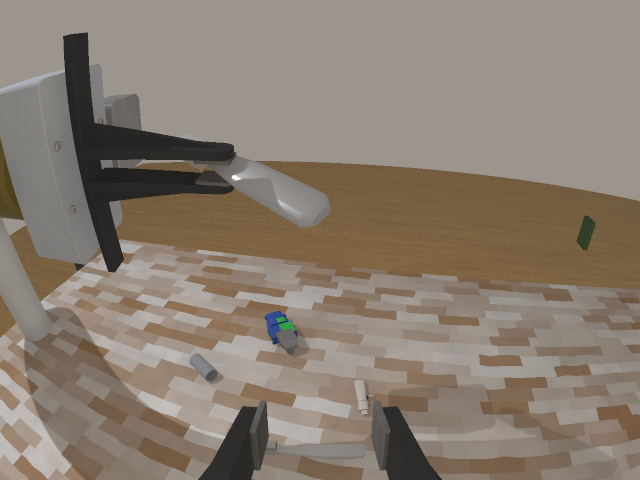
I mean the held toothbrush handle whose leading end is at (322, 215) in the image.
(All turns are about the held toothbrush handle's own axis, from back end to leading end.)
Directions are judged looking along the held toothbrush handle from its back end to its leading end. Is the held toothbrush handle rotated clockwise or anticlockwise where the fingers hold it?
clockwise
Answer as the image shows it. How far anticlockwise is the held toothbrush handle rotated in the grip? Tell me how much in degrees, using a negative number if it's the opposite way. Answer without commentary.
24
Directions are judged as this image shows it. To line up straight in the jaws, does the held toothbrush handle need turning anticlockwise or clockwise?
clockwise
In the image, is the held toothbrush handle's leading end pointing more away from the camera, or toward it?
toward
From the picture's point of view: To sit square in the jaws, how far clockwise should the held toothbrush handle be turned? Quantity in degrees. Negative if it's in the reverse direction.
24
